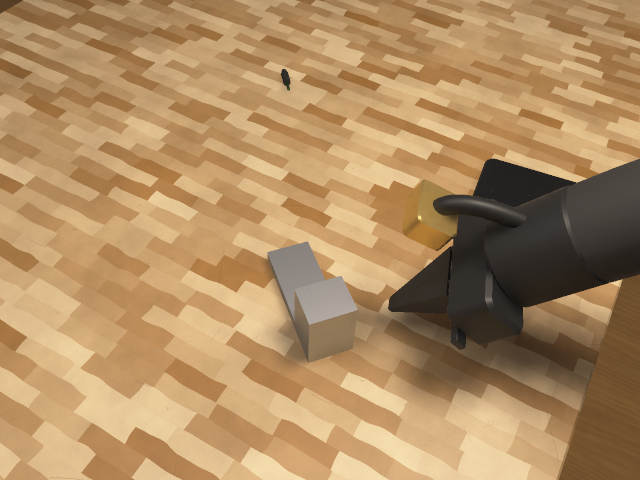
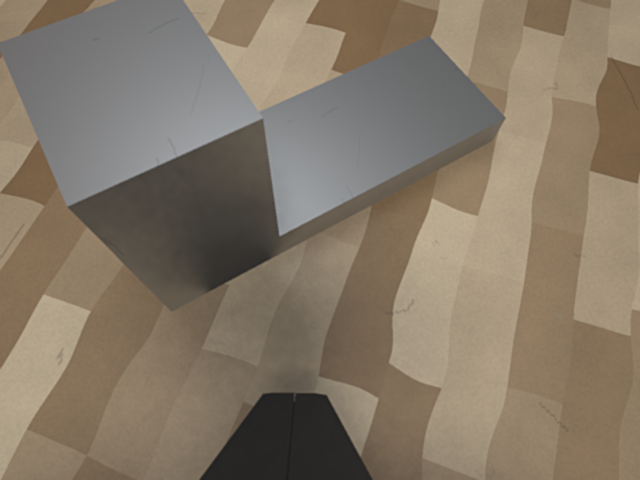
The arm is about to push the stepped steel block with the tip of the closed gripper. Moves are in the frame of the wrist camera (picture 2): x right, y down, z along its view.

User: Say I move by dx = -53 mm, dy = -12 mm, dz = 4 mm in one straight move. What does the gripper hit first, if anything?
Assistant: Nothing
